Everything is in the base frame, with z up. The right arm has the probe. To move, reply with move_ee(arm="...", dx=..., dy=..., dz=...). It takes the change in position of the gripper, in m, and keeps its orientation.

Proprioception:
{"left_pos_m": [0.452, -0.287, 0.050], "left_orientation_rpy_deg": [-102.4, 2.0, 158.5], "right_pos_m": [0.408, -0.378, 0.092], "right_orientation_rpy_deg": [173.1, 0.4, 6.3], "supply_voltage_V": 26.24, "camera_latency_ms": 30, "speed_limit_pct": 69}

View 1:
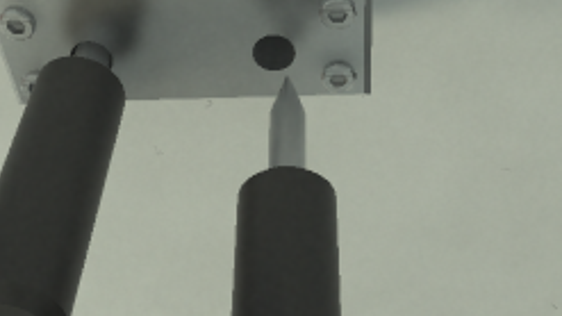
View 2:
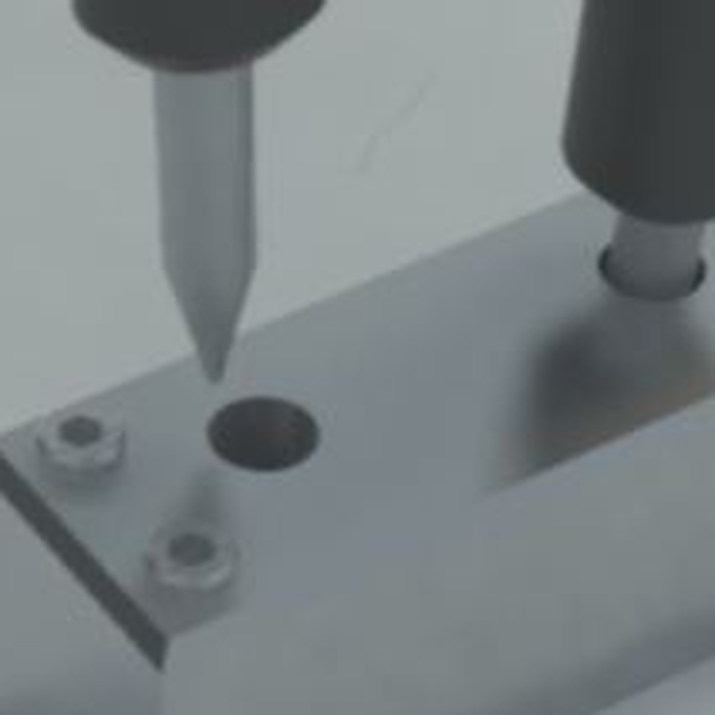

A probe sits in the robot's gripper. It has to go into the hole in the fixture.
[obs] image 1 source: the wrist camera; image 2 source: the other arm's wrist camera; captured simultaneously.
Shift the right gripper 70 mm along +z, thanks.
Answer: move_ee(arm="right", dx=0.000, dy=0.000, dz=0.070)

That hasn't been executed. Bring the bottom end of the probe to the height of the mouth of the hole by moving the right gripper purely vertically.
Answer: move_ee(arm="right", dx=0.000, dy=0.000, dz=-0.004)

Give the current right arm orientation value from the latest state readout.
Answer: [173.1, 0.4, 6.3]
